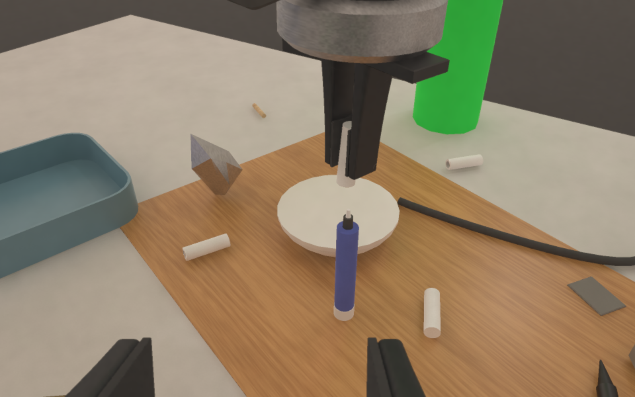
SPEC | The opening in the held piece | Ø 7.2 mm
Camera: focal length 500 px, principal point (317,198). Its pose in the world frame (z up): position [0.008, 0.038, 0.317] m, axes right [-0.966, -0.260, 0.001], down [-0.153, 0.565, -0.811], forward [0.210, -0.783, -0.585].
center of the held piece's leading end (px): (345,182)
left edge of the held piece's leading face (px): (336,181)
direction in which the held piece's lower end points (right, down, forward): [-0.08, 0.84, 0.54]
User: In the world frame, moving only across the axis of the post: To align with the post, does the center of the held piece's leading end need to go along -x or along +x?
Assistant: -x
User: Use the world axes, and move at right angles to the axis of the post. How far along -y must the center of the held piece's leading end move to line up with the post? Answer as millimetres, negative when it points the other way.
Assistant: -0.8
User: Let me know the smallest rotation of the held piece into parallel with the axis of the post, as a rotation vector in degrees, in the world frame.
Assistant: [-4, 3, 0]
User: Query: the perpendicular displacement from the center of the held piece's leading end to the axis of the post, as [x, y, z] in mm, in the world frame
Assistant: [-2.6, 0.8, 0.0]
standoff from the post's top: 18.2 mm
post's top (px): (348,209)
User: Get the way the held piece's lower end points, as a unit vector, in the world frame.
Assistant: [0.06, 0.07, -1.00]
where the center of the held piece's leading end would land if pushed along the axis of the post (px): (344,208)
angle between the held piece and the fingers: 4 degrees
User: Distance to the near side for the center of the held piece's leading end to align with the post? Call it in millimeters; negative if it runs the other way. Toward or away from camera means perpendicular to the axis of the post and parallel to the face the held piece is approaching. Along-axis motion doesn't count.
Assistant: 1.3
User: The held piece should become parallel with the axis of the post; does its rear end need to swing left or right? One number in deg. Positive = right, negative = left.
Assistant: -4
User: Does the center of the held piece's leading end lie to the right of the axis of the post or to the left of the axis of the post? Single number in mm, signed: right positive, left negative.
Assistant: -2.4
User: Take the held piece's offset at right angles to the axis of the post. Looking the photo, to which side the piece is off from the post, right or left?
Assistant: Left
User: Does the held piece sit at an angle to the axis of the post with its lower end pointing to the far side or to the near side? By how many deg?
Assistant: near side, 4 degrees
